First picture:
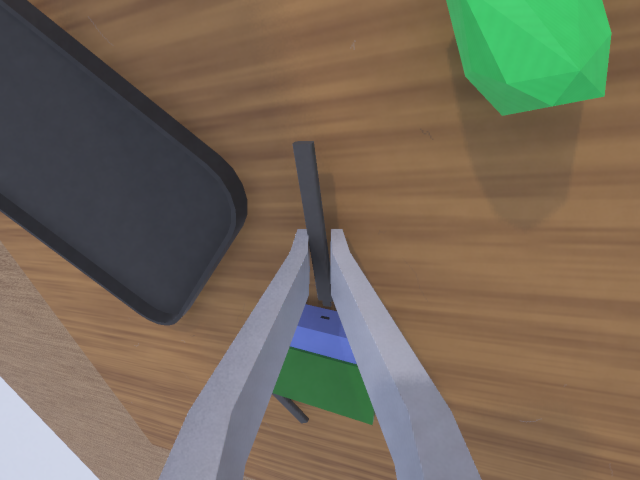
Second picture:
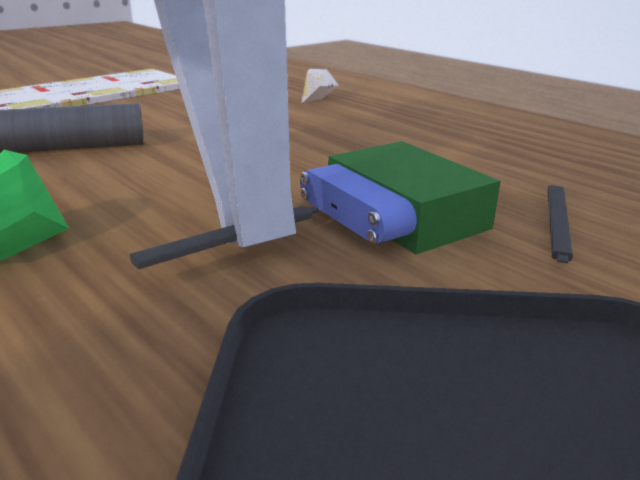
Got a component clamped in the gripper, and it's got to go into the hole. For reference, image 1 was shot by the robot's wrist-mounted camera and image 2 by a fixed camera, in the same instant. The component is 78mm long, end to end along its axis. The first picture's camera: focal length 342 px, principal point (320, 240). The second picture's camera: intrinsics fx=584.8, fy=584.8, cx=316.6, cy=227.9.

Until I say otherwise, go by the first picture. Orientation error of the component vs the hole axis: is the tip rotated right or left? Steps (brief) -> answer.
Tip at (327, 305)
50 mm back along its center line: (313, 213)
If it were straight, that would be at (324, 213)
The difference has a component of 10.5 px left
At about 2.5 px/mm, that's 10.5 / 2.5 = 4.2 mm
Its rear end leans asin(4.2 / 50) = 5° that way, so its tip points right
Answer: right
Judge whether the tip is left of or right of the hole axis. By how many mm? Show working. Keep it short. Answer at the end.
Tip at (327, 305), hole at (325, 317)
Gap along the axis ≈ 8.3 mm
Pushed straight in, it lands at (327, 318)
Its miss has a component of 2.5 px right
Scale that way ≈ 2.04 px/mm
Offset = 2.5 / 2.04 = 1.2 mm
Answer: right, 1.2 mm
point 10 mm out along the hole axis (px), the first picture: (324, 302)
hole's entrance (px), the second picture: (333, 206)
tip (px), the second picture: (315, 209)
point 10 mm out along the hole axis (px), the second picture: (313, 211)
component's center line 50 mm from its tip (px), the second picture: (208, 240)
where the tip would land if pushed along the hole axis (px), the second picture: (332, 205)
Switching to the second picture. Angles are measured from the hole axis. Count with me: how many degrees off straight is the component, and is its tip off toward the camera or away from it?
5 degrees, away from the camera.
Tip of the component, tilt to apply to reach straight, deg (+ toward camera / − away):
5°
